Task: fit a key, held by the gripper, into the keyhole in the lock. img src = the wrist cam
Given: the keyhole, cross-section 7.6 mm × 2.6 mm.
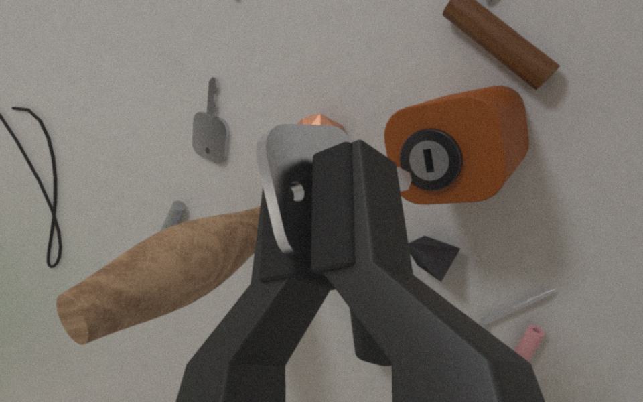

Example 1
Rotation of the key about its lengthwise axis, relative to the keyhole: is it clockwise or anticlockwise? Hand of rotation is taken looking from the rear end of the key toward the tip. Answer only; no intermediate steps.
anticlockwise

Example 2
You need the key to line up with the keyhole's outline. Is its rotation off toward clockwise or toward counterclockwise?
It's off toward counterclockwise.

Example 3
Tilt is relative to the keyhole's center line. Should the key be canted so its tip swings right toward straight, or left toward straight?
Left

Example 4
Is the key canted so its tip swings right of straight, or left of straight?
Right

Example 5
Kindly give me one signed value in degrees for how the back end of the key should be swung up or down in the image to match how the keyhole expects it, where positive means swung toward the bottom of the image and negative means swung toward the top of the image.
+8°

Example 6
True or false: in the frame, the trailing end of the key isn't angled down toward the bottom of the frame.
True
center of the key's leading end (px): [407, 177]
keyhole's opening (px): [428, 160]
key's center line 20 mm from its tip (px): [364, 183]
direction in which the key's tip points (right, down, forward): [0.67, -0.09, 0.74]
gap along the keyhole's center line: 23 mm
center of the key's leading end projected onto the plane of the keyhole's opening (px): [434, 160]
